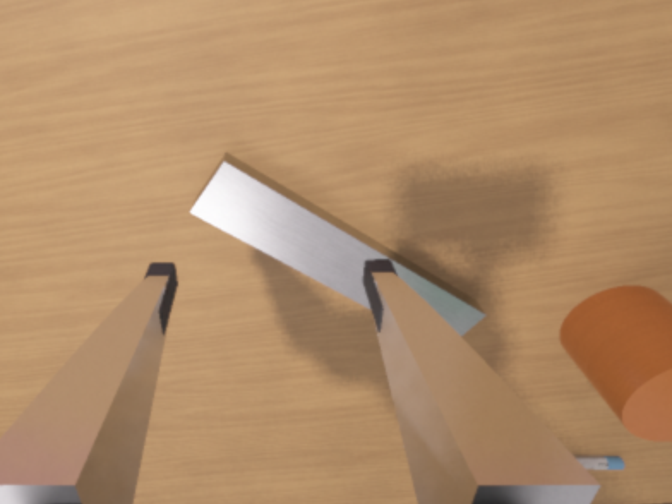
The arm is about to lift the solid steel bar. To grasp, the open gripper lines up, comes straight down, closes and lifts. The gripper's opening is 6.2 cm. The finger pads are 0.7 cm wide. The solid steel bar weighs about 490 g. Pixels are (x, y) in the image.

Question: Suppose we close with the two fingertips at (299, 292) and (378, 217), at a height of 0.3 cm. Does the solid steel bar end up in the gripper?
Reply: Yes.
